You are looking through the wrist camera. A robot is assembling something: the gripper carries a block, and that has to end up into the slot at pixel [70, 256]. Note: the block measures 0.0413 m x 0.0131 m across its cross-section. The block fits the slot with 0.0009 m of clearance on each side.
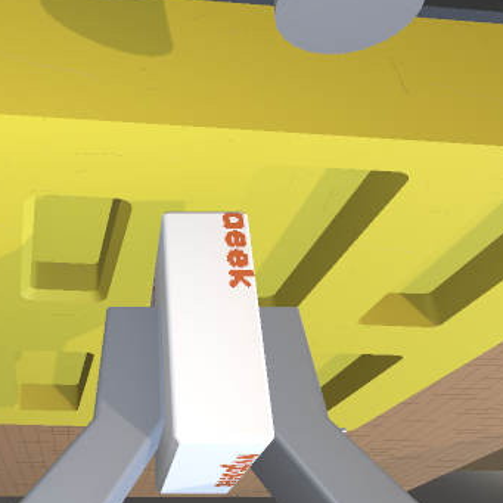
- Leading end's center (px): (191, 265)
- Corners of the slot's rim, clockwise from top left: (34, 199), (122, 204), (97, 299), (29, 297)
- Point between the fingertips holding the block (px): (195, 331)
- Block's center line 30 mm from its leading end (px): (204, 445)
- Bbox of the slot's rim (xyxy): [29, 199, 122, 299]
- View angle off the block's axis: 66°
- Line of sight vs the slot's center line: 65°
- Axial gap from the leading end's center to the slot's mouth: 6.4 mm
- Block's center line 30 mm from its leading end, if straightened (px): (204, 445)
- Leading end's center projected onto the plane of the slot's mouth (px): (189, 232)

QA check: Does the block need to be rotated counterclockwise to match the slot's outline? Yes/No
No

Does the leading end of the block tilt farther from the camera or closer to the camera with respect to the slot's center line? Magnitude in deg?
0°

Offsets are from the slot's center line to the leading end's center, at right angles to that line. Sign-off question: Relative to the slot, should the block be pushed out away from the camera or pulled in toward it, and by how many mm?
Out away from the camera, 9.3 mm
